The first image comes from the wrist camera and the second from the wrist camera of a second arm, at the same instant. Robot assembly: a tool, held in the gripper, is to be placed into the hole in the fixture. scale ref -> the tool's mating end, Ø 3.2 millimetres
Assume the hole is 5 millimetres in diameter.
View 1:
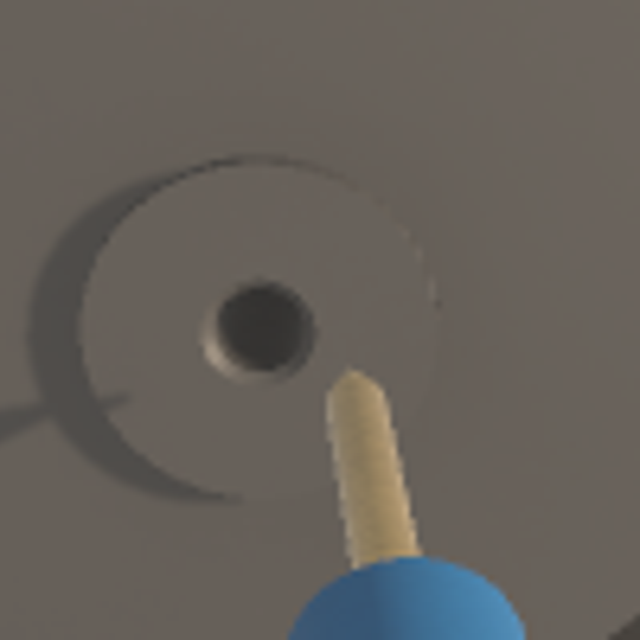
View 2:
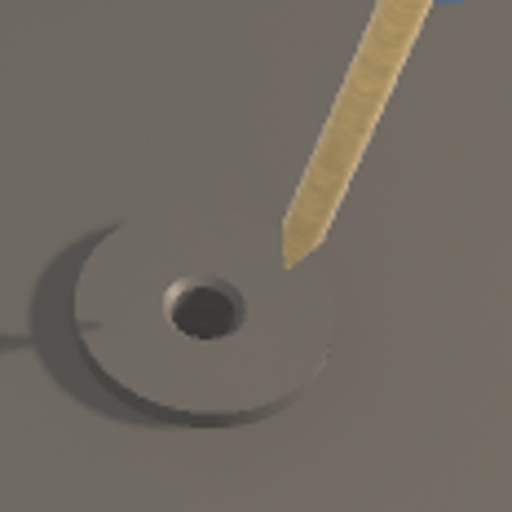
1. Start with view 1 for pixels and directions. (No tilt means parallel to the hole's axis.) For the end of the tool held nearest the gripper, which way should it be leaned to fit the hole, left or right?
left

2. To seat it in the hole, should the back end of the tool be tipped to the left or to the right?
left

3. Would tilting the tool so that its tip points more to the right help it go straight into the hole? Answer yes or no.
yes

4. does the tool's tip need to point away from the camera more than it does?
yes

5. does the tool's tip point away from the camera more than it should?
no

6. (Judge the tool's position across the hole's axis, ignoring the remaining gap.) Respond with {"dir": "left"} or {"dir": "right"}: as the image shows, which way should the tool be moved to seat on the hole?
{"dir": "left"}

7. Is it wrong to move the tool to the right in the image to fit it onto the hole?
Yes
